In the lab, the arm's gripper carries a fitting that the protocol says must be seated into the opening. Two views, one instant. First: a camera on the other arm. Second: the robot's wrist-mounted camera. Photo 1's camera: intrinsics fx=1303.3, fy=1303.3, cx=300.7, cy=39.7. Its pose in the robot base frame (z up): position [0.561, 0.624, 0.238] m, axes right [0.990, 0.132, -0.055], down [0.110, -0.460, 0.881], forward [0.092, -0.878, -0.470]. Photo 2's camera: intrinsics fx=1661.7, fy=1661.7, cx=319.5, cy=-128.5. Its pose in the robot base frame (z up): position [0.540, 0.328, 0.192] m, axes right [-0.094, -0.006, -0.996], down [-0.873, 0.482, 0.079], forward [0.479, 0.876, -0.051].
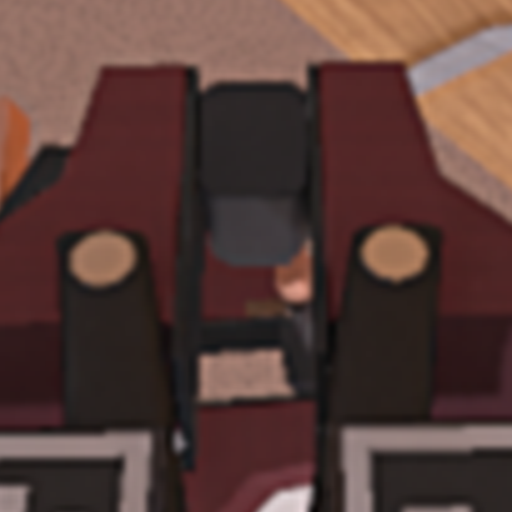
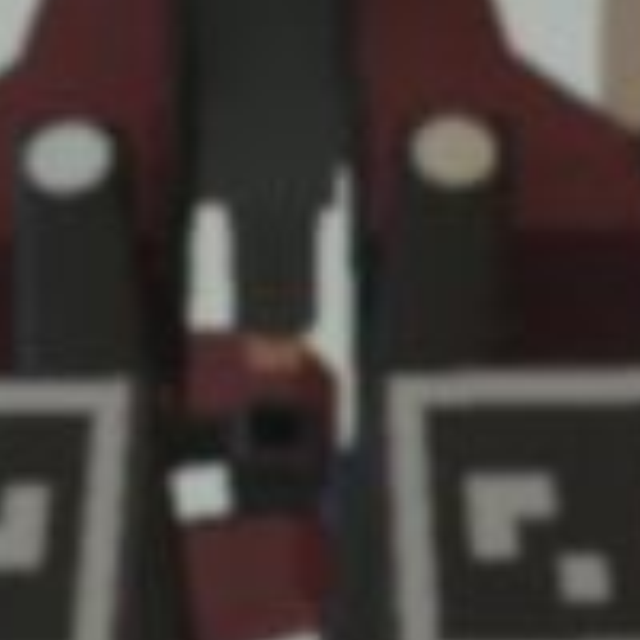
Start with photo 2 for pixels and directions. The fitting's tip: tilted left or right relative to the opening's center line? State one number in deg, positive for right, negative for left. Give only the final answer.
-1

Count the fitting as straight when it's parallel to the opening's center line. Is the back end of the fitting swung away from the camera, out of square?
Yes

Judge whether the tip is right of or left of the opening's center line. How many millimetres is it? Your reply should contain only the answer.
right, 0.3 mm

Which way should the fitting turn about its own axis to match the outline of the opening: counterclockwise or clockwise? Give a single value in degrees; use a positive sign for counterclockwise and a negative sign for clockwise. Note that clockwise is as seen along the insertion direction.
2

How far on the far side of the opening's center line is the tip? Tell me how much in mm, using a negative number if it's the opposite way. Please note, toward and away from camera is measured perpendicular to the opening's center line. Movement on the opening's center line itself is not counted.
3.1

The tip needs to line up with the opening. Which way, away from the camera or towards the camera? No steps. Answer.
towards

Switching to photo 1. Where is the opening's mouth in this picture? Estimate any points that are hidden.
[259, 229]

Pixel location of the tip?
[290, 263]

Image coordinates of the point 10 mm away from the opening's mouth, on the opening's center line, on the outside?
[262, 260]

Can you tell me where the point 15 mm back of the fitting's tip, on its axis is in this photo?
[304, 300]

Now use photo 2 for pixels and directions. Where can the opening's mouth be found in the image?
[276, 425]

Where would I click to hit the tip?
[275, 351]

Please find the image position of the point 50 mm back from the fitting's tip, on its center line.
[270, 25]

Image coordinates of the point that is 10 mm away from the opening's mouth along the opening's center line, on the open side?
[274, 391]

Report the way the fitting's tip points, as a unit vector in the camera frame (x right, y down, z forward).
[-0.01, 0.68, 0.73]

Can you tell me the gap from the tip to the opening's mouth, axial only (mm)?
12.0 mm

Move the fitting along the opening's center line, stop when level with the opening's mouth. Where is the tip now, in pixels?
[277, 394]

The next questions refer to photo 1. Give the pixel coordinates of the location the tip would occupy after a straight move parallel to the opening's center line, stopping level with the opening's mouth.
[290, 227]
